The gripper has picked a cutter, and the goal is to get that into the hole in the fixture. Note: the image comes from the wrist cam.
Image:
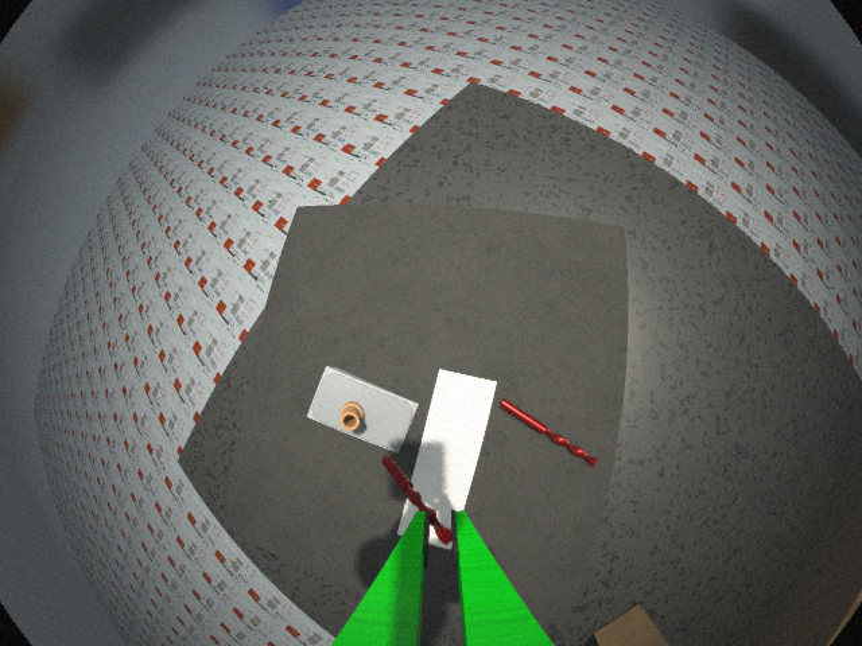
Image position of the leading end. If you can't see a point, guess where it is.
(386, 459)

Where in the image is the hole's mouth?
(349, 421)

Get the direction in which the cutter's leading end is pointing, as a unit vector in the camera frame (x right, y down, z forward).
[-0.41, -0.02, 0.91]

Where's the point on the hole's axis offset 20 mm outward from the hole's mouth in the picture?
(347, 428)

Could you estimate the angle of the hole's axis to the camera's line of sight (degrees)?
13.0°

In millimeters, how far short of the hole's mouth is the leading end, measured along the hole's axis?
Hard to tell from nearly end-on: probably 0 to 6 mm. A side view would help.

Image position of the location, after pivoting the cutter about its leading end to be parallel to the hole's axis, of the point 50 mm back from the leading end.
(391, 489)

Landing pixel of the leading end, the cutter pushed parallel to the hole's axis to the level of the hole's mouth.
(386, 458)

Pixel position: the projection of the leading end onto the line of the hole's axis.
(349, 422)

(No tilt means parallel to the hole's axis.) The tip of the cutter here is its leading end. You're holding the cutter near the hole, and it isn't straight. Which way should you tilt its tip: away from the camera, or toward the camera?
away

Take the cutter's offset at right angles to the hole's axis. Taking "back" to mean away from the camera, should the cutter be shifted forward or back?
forward

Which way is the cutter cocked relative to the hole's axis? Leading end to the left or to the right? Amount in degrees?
Left, 13.6°

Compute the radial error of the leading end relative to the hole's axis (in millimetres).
36.4 mm
